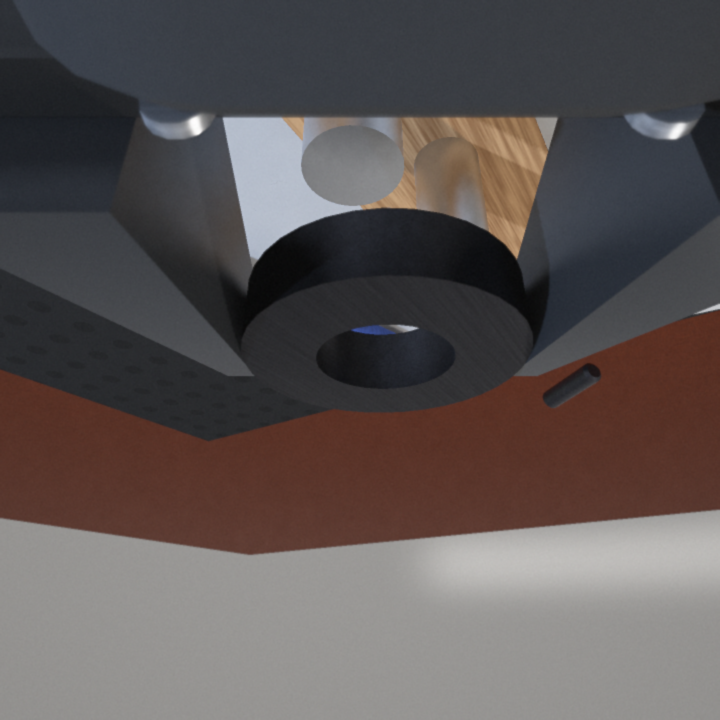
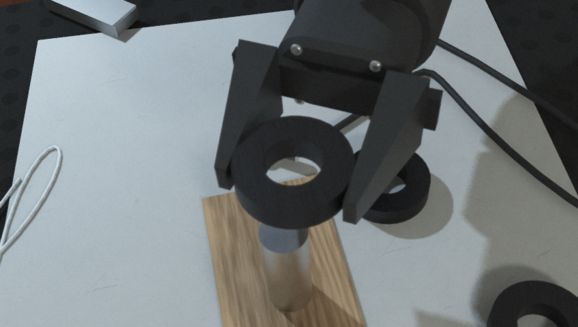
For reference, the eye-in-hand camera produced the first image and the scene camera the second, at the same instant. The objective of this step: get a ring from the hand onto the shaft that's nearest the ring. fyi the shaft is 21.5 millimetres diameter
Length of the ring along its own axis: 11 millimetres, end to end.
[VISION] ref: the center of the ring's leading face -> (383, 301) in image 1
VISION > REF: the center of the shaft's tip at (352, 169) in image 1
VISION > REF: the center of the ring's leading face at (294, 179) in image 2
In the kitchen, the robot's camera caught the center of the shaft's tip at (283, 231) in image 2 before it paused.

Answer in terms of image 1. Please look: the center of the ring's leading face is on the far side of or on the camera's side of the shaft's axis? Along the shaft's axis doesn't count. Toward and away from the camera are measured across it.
camera's side
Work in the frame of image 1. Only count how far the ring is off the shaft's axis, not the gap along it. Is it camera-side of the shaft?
Yes.
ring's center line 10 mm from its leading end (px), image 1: (385, 352)
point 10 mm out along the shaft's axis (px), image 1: (352, 205)
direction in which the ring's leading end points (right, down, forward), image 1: [0.00, -0.89, 0.46]
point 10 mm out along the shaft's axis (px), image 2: (281, 218)
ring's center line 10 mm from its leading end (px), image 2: (292, 163)
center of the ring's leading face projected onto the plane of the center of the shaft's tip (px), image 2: (298, 229)
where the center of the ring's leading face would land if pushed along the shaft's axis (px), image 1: (380, 157)
